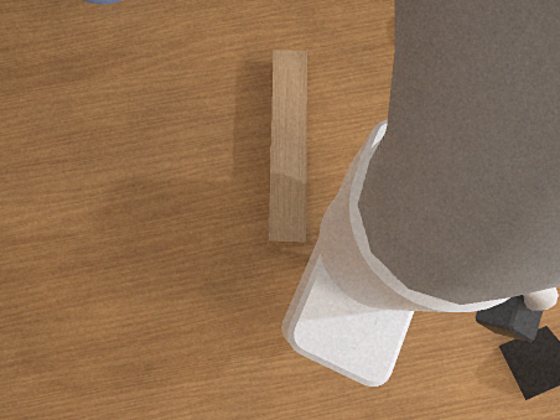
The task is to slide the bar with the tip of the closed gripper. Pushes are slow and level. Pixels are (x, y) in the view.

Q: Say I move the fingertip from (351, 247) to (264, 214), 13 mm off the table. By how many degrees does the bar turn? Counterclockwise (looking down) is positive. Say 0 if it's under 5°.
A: -22
